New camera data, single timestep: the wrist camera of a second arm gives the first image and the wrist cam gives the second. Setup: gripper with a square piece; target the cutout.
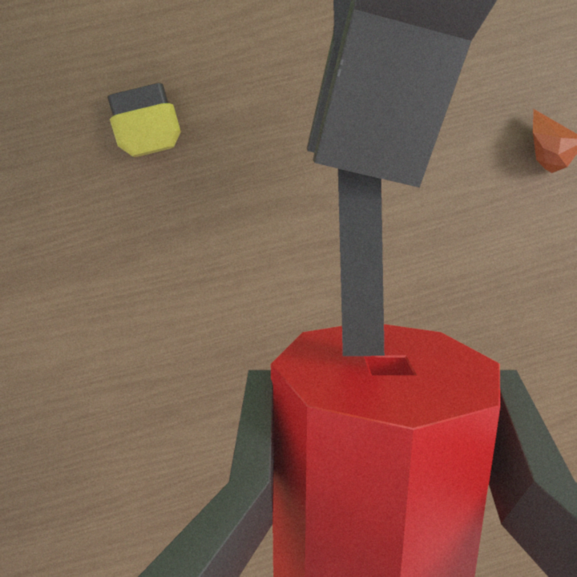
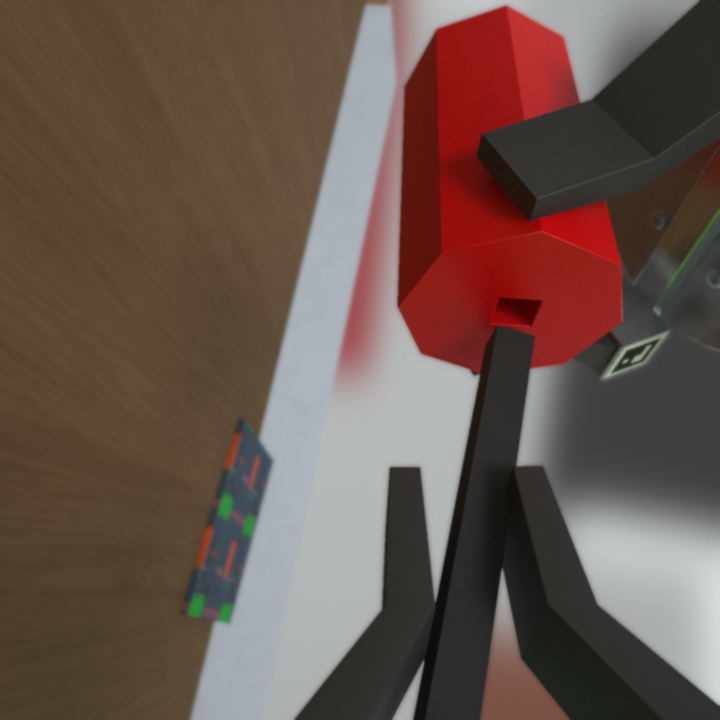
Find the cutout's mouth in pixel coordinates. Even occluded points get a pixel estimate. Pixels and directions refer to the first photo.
[389, 364]
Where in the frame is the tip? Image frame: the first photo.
[362, 351]
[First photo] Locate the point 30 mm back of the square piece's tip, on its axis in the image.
[359, 200]
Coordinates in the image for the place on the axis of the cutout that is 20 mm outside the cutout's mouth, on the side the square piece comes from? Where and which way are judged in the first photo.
[395, 269]
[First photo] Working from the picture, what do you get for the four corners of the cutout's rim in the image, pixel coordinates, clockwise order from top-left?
[365, 356], [405, 356], [415, 374], [372, 374]
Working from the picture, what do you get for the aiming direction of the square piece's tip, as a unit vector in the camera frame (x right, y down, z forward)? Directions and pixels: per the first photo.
[0.04, 0.99, 0.10]
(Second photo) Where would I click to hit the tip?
[509, 340]
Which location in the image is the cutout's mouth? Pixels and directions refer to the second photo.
[515, 313]
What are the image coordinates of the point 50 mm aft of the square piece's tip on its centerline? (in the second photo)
[469, 576]
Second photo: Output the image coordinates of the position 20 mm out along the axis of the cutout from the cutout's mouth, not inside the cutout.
[524, 396]
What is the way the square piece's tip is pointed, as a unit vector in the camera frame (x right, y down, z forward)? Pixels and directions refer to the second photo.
[0.26, -0.81, 0.52]
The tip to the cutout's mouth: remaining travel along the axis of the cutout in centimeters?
0.30 cm
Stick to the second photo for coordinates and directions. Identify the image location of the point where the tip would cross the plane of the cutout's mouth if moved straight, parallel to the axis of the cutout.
[508, 329]
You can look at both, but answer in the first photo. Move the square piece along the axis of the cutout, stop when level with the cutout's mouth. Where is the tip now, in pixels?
[362, 364]
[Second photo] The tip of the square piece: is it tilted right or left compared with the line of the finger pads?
Right
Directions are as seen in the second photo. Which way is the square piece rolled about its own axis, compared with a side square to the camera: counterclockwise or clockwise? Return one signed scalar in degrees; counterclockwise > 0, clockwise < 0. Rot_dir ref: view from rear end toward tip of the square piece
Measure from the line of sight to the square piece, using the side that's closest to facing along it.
-15
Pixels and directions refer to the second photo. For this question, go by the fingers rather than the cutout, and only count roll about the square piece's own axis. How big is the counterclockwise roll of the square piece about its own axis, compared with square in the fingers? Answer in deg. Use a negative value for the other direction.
-8
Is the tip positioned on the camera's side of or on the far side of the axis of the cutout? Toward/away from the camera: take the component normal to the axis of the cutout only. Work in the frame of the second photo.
Far side
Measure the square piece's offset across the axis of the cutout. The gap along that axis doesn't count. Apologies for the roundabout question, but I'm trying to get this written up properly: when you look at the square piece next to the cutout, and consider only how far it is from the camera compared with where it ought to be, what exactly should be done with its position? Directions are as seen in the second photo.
Move it closer to the camera
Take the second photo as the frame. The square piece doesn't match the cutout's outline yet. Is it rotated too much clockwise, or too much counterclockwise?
It's rotated too much clockwise.
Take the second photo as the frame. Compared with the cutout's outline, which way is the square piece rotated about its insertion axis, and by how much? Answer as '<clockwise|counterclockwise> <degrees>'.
clockwise 7
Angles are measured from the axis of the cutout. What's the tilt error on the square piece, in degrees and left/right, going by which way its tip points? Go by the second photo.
12° right
